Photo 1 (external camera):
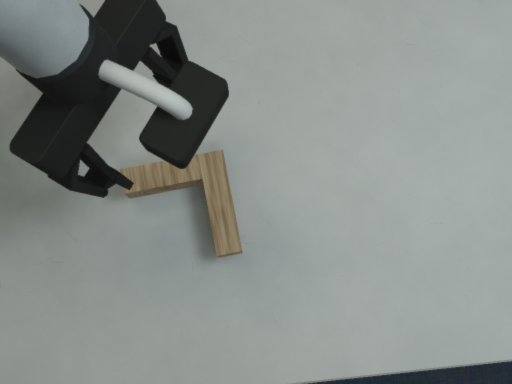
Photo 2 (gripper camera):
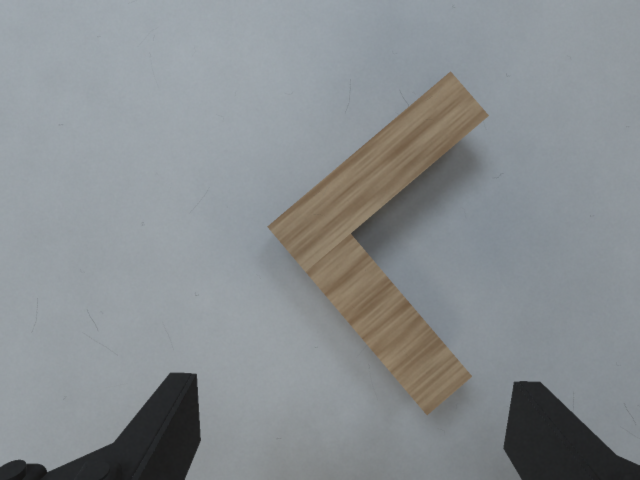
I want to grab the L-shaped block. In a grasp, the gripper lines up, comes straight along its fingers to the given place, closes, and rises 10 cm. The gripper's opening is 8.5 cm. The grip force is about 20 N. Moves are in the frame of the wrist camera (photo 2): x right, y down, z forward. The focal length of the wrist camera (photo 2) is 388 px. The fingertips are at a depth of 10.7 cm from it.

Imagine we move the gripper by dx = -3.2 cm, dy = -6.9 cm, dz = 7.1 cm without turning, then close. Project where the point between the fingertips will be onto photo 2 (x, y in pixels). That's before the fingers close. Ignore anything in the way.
[269, 191]

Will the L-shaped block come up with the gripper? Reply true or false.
false

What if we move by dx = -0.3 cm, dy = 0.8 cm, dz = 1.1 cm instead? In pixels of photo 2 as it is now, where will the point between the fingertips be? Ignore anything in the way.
[341, 423]

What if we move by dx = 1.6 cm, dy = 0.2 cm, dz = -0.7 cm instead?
[416, 431]

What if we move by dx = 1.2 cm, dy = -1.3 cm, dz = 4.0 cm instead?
[375, 331]

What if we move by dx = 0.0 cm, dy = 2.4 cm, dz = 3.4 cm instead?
[345, 435]
